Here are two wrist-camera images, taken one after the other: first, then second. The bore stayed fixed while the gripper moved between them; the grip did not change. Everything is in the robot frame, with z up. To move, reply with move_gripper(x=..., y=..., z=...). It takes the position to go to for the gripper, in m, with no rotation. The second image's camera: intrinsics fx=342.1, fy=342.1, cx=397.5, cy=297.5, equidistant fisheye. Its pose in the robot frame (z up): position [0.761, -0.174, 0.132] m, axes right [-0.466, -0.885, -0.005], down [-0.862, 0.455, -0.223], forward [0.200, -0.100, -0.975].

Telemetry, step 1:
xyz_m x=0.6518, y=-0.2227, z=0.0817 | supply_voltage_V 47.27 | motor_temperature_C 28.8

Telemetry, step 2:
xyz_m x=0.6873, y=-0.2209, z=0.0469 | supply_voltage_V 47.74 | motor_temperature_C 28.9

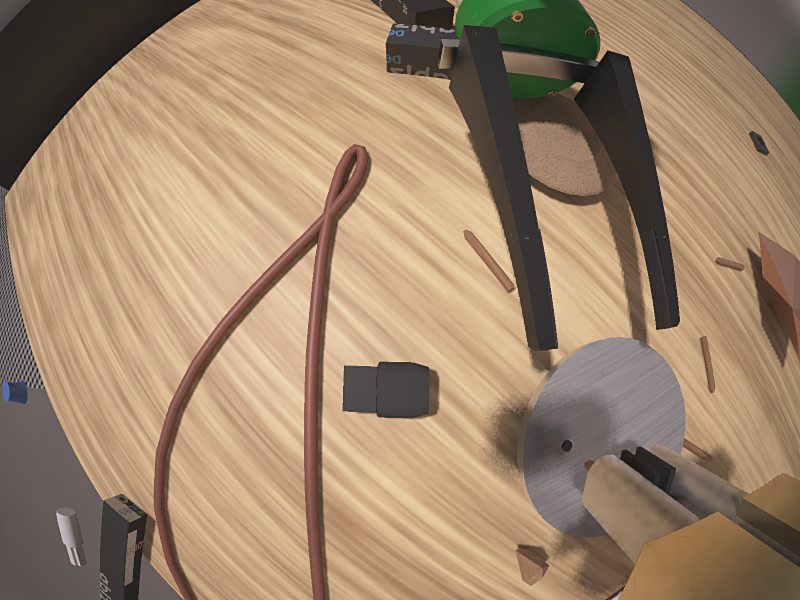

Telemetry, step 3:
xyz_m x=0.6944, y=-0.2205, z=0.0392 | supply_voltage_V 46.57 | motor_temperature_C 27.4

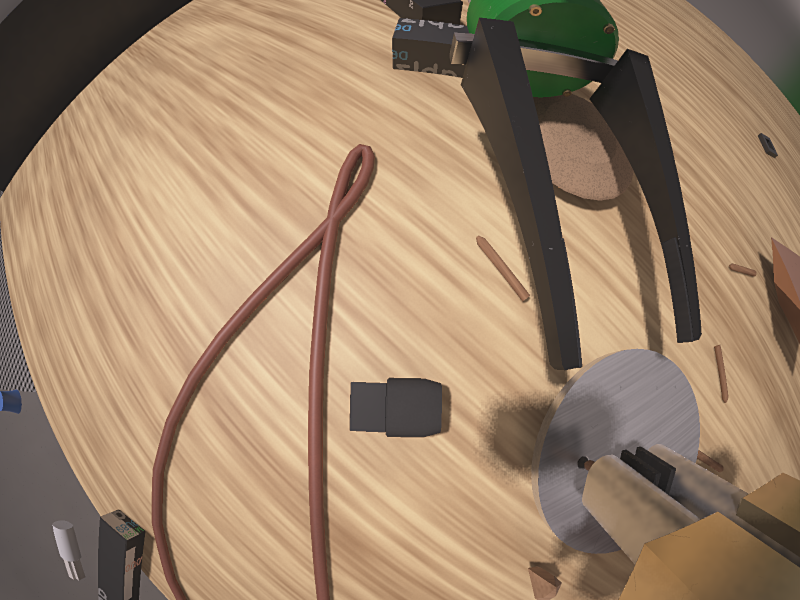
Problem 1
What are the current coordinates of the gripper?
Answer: x=0.6944, y=-0.2205, z=0.0392
